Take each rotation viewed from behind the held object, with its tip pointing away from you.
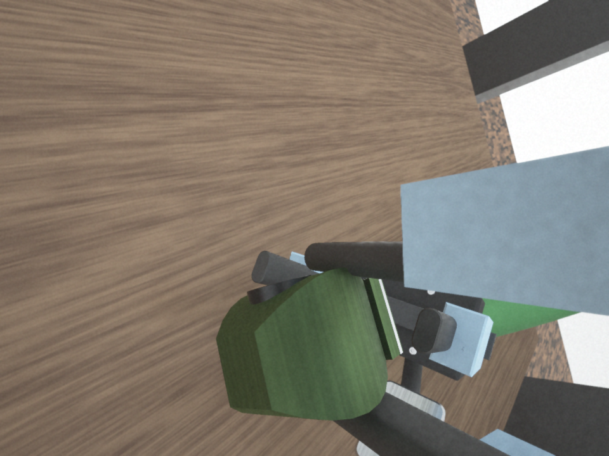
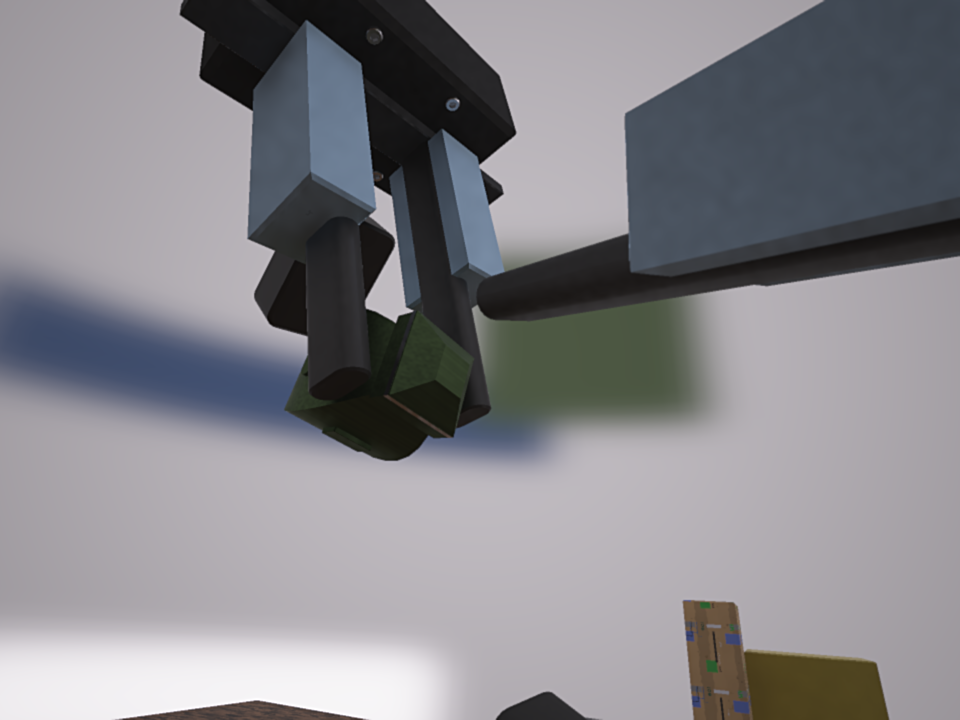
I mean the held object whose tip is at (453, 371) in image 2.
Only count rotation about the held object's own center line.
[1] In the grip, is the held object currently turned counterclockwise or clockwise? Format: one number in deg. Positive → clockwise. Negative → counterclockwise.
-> -15
